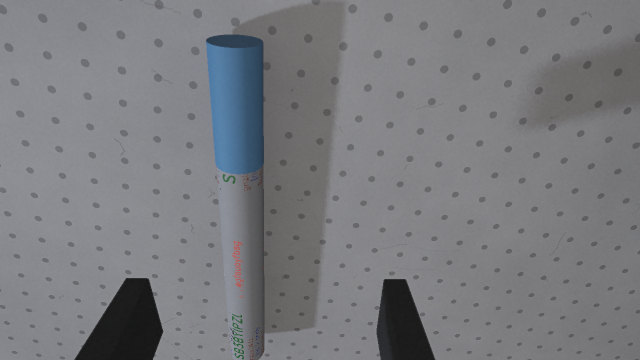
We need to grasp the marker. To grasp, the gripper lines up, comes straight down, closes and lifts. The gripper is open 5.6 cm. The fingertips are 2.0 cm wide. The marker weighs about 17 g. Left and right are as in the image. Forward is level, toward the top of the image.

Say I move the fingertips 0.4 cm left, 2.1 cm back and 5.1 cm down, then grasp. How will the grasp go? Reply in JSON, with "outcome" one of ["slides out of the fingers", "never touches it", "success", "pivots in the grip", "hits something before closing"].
{"outcome": "success"}

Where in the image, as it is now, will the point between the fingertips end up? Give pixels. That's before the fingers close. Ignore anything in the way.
(274, 240)

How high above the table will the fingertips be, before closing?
0.8 cm

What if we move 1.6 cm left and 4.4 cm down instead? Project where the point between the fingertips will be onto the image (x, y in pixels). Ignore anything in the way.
(234, 206)
